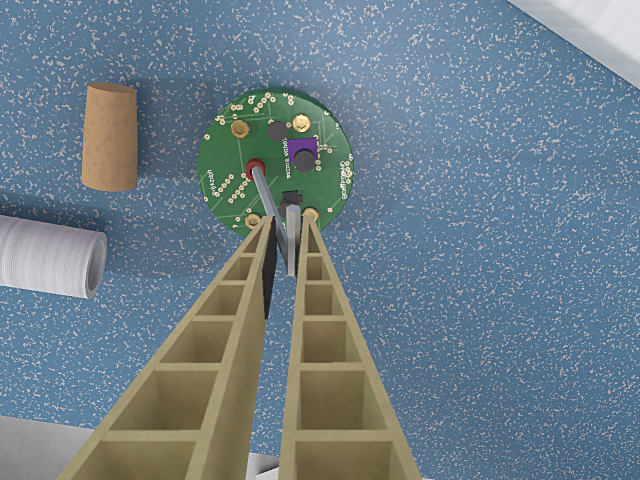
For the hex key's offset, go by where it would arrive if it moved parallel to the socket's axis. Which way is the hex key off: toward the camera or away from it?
Toward the camera, 3.1 mm.
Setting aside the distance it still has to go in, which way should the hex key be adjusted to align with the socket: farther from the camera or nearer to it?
Farther
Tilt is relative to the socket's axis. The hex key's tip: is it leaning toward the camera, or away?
toward
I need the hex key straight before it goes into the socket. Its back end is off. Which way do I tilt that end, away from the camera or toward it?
Toward the camera.
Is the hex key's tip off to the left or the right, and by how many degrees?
The left, 14°
